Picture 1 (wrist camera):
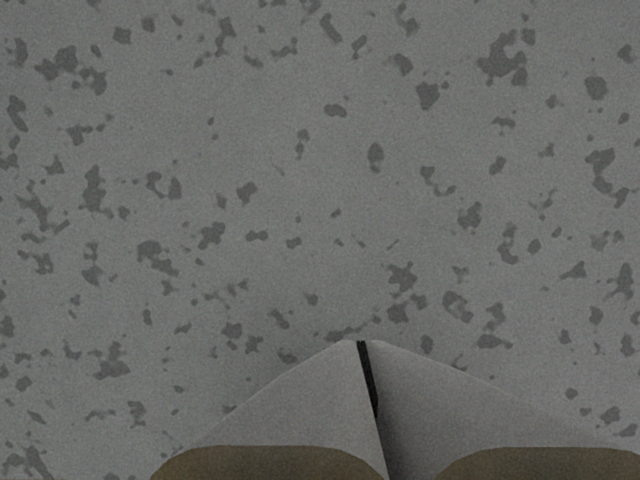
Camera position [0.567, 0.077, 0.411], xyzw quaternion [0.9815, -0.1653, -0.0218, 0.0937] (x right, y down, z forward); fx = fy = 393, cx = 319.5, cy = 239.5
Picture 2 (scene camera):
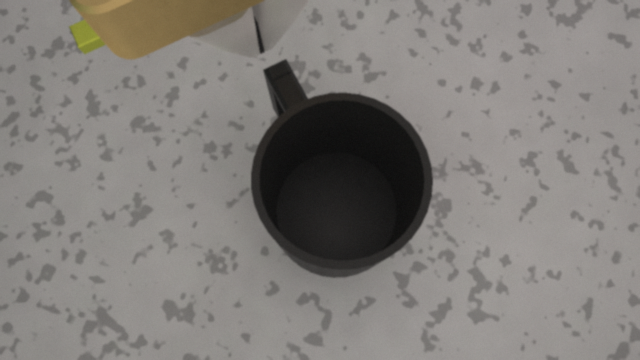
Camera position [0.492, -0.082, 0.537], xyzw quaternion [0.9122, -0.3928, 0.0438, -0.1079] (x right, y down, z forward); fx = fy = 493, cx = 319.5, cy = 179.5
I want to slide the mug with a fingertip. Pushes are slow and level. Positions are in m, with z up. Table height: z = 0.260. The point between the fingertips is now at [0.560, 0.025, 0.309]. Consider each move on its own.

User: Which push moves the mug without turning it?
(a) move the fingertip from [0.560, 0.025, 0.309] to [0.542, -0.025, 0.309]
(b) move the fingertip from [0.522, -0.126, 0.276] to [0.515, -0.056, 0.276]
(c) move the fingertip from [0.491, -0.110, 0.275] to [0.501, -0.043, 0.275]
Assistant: (a)

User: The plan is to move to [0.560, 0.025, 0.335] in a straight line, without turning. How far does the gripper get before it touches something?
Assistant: All the way
